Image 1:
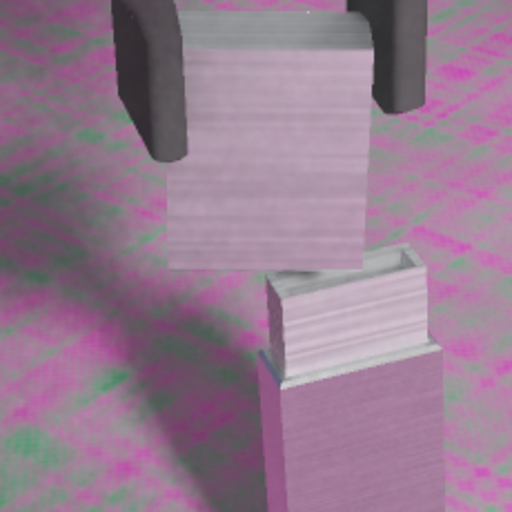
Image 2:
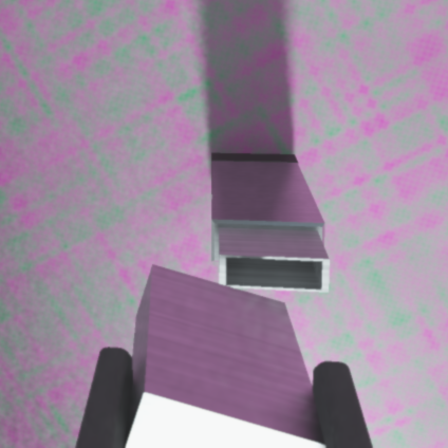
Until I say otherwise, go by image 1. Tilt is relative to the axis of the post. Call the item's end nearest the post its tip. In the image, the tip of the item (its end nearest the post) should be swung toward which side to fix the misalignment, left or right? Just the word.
right
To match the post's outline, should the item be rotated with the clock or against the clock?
against
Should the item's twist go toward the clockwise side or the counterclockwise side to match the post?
counterclockwise
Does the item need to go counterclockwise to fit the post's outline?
Yes
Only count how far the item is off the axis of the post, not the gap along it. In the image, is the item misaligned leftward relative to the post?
Yes
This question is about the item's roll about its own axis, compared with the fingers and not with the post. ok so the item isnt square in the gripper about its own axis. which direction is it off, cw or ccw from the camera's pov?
cw
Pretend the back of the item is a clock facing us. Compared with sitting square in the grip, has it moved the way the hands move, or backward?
It has moved the way the hands move, 17°.
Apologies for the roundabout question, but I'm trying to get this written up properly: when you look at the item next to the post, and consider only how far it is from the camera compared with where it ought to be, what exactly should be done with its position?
Move it farther from the camera
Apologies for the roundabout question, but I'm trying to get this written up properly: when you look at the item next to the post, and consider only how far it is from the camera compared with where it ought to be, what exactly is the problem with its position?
It's too close to the camera
